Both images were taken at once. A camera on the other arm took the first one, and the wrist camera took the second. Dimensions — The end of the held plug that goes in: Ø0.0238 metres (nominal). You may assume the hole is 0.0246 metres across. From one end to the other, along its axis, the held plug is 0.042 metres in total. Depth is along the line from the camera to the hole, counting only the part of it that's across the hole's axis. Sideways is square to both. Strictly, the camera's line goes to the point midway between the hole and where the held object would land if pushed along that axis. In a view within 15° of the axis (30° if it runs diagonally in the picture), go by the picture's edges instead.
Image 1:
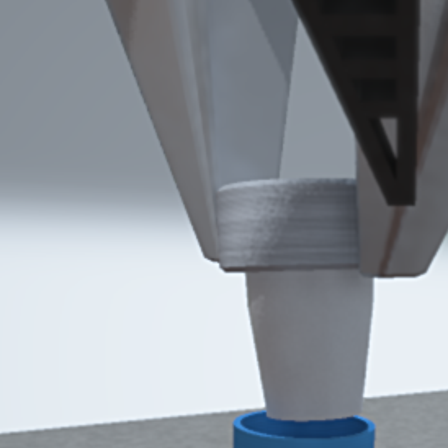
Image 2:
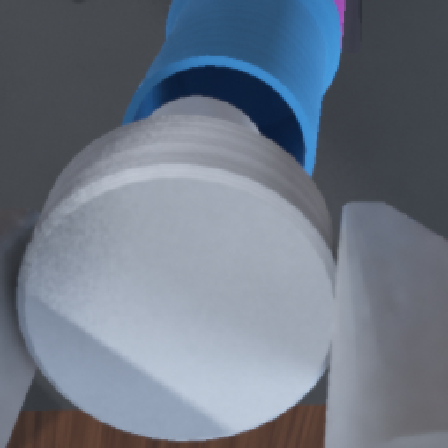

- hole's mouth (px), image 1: (304, 423)
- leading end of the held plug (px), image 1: (314, 413)
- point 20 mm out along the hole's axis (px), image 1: (308, 319)
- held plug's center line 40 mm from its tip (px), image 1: (307, 200)
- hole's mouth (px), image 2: (218, 151)
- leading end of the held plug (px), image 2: (200, 159)
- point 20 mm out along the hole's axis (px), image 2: (198, 213)
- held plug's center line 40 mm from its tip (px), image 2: (184, 306)
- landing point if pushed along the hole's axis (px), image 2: (203, 153)
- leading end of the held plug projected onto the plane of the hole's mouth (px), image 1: (314, 425)
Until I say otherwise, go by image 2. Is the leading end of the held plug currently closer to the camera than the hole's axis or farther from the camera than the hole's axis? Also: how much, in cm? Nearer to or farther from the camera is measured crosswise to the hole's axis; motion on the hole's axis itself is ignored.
farther, 0.11 cm
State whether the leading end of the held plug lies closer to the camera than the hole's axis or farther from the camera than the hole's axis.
farther
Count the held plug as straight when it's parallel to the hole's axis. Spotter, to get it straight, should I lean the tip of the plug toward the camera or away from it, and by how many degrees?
Toward the camera, 2°
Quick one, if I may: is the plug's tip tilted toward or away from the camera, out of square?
Away
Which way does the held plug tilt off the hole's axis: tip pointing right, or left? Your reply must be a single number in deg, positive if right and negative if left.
-5
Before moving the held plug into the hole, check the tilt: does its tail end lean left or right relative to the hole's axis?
right
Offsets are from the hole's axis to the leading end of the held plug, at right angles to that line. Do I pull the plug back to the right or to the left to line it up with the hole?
right
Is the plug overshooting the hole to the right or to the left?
left
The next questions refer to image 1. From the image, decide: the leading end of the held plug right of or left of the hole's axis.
right
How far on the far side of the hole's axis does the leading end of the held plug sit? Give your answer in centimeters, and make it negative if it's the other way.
-0.12
